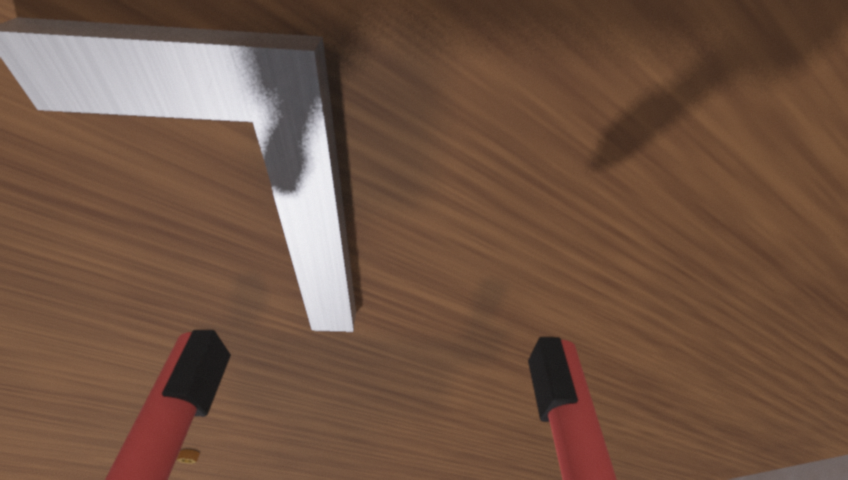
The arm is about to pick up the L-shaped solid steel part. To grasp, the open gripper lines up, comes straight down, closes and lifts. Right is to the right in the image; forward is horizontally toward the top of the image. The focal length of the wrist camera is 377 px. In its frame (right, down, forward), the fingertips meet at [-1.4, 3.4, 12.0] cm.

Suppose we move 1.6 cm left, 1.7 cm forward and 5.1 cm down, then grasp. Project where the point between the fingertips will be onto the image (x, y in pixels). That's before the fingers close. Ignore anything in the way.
[345, 203]

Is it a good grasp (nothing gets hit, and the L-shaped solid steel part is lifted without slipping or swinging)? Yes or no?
Yes
